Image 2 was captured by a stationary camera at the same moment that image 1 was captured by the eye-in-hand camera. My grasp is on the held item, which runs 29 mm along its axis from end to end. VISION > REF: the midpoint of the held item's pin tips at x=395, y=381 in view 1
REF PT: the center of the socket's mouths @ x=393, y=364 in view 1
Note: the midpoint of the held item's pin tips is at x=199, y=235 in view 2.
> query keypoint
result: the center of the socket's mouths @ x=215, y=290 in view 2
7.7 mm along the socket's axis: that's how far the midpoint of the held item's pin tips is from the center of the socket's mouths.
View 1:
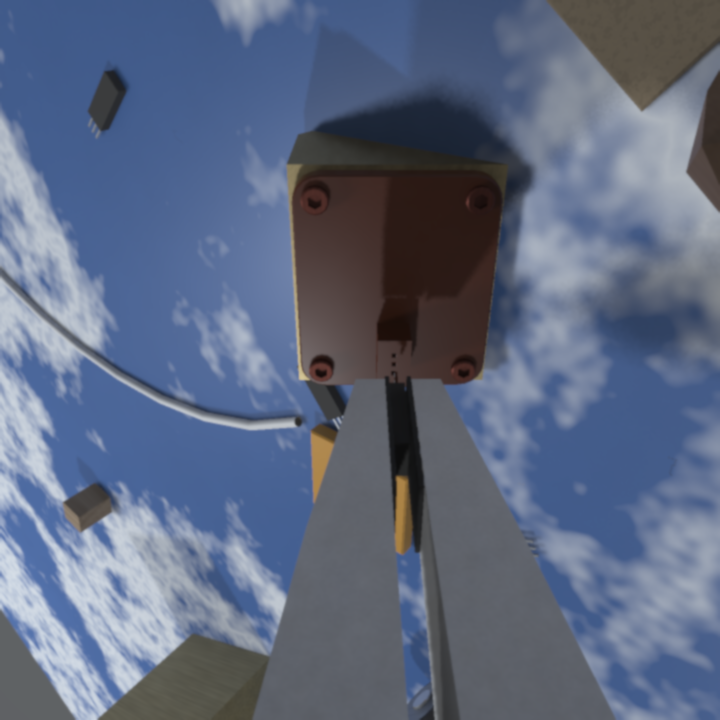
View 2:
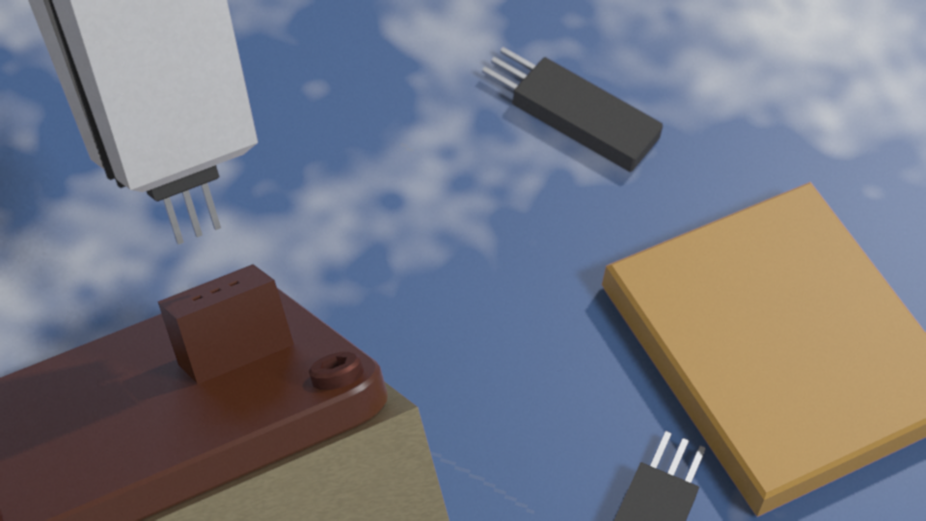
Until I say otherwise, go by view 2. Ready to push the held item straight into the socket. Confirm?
Yes. It's lined up and straight, so push it straight in.
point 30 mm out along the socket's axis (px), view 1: x=400, y=440
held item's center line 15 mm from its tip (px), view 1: x=397, y=419
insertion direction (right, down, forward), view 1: [0.00, -0.52, 0.85]
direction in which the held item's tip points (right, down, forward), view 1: [0.01, -0.52, 0.85]
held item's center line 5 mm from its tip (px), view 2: x=187, y=199
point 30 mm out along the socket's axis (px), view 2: x=146, y=68
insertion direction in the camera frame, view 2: [0.23, 0.90, 0.36]
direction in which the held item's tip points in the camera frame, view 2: [0.23, 0.90, 0.37]
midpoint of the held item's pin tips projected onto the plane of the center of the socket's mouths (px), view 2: x=216, y=290
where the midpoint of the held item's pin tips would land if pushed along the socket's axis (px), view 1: x=393, y=364
